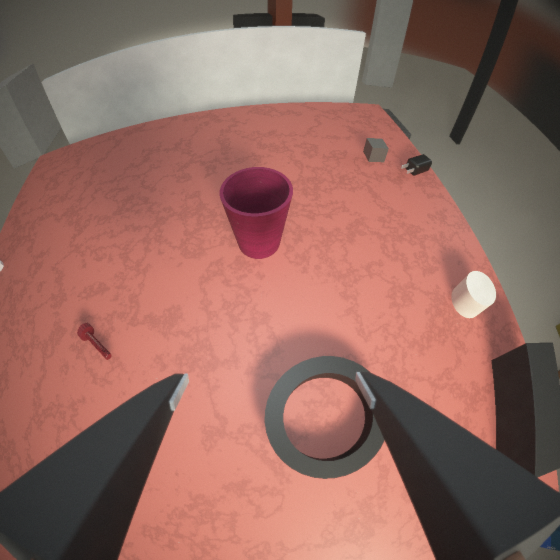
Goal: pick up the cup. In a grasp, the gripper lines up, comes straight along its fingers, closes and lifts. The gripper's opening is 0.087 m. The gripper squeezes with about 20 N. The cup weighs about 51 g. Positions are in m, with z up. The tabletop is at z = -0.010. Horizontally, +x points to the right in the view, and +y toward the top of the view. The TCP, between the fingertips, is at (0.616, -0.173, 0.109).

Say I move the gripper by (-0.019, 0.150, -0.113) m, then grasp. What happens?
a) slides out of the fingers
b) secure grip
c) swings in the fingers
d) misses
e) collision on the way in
d
